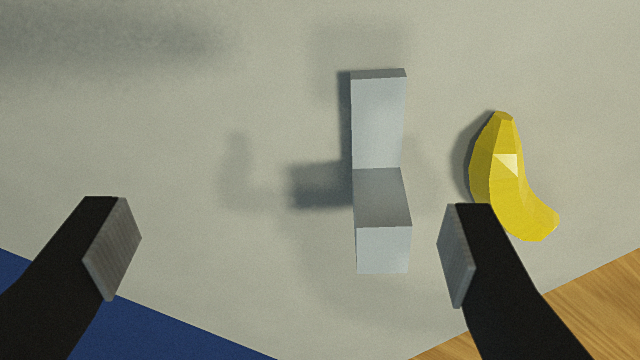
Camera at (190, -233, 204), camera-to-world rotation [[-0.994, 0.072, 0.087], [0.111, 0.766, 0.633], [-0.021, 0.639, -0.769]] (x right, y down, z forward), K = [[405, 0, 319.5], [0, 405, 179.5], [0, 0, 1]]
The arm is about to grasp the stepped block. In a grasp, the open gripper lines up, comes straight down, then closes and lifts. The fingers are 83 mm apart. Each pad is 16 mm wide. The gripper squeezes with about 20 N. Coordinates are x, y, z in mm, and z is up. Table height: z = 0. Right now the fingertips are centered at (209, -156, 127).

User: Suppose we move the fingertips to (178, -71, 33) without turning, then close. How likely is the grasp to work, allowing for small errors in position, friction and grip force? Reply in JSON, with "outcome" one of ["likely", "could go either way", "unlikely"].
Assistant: {"outcome": "likely"}

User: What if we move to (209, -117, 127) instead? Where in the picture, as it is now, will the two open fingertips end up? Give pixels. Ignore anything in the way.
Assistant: (183, 301) and (432, 306)

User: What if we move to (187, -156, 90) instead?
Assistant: (237, 135) and (484, 139)

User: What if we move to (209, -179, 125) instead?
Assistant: (98, 142) and (447, 148)
